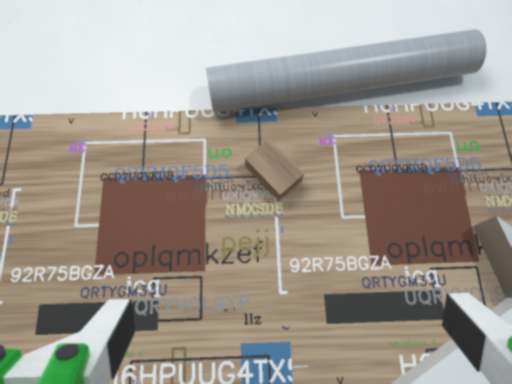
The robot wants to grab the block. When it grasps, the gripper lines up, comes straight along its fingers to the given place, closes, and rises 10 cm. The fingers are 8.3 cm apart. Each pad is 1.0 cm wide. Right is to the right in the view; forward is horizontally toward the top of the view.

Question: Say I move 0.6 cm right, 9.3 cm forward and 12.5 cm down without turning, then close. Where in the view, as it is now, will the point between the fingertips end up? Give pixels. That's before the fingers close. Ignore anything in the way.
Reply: (276, 167)

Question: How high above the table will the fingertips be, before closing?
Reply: 0.8 cm

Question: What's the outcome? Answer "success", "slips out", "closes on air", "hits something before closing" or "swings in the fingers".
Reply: success

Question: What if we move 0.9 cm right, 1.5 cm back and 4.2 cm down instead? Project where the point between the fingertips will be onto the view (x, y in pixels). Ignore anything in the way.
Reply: (306, 359)

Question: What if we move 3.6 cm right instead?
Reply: (423, 312)

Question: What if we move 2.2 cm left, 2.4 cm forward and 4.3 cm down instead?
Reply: (222, 250)

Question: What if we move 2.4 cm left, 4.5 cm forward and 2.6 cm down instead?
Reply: (213, 187)

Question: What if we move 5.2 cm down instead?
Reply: (277, 315)
